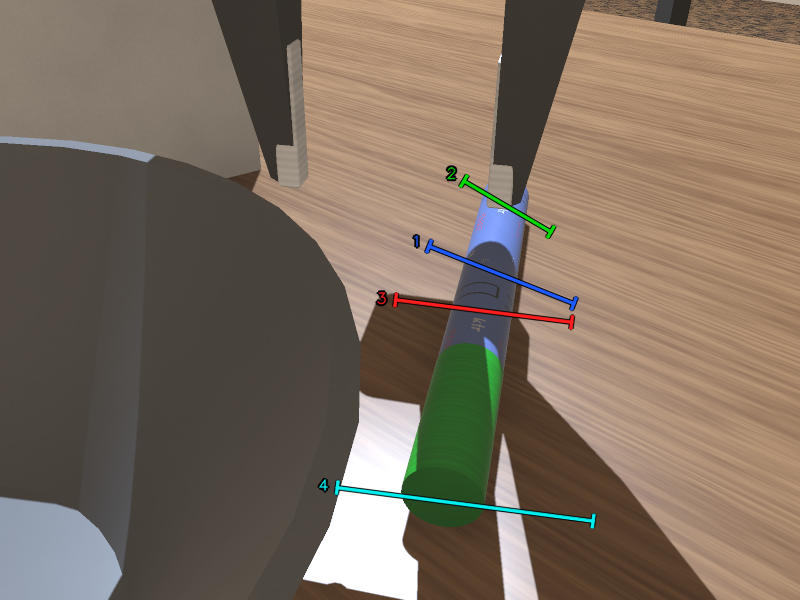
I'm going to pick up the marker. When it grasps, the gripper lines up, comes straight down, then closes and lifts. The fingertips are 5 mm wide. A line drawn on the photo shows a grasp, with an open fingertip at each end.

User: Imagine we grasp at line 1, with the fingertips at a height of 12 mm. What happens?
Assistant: It slips out of the fingers as they lift.
